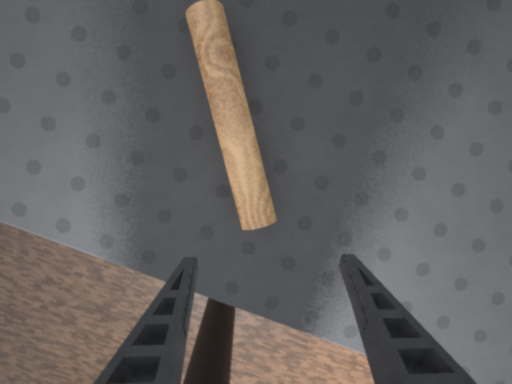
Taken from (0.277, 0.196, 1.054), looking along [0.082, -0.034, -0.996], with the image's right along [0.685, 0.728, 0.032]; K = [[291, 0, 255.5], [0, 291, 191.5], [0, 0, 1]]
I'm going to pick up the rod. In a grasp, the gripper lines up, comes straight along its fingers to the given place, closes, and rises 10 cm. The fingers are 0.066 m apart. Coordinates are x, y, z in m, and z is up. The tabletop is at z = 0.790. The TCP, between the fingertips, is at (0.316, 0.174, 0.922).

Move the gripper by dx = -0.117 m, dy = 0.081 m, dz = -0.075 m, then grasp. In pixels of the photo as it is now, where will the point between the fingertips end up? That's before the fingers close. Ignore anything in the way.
(230, 24)

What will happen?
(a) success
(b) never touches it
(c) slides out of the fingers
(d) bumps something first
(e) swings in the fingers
b

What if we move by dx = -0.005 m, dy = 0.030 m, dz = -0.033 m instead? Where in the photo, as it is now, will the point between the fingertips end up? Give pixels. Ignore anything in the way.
(297, 200)

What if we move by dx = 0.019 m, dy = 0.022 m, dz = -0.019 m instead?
(321, 248)

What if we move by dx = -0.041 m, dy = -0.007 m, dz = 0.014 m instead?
(190, 213)

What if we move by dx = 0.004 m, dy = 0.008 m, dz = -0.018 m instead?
(282, 246)

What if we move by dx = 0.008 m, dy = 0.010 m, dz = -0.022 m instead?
(289, 246)

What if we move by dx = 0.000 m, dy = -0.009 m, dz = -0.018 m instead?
(254, 261)

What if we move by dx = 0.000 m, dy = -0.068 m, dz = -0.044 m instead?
(184, 312)

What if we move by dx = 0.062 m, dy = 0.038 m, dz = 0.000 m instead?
(416, 298)
